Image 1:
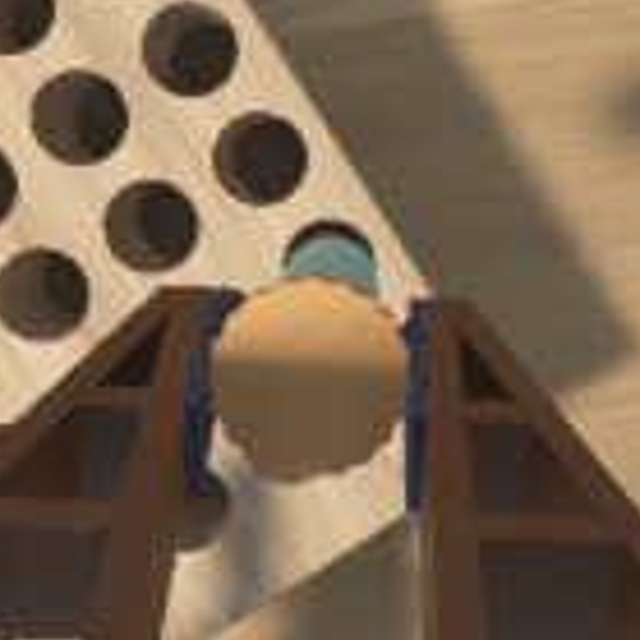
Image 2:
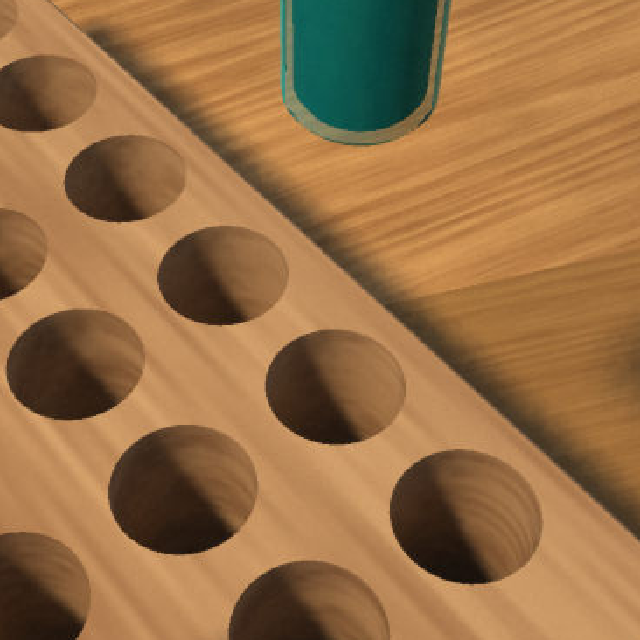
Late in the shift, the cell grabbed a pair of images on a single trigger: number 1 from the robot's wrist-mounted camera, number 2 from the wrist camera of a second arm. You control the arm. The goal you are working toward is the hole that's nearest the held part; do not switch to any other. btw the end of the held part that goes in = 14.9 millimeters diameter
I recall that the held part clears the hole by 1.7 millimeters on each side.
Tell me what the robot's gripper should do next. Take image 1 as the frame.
It's lined up and straight, so guide it straight in.
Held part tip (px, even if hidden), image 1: [331, 282]
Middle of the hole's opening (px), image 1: [329, 266]
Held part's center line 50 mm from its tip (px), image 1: [324, 313]
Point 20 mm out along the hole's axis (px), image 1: [327, 273]
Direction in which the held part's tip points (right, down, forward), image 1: [-0.10, -0.08, 0.99]
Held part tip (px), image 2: [359, 96]
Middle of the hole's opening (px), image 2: [335, 385]
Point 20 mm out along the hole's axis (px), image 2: [340, 285]
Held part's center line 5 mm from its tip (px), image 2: [361, 53]
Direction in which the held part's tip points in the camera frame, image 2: [0.02, 0.56, 0.83]
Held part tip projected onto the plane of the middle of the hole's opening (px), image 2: [341, 382]
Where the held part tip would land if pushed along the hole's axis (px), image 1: [333, 263]
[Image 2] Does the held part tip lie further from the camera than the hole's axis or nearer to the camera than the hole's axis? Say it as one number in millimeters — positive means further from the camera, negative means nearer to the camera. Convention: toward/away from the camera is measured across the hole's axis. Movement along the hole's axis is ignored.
0.6
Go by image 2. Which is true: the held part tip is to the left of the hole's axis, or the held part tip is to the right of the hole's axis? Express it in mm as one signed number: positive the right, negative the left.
0.8
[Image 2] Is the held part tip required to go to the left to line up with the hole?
Yes
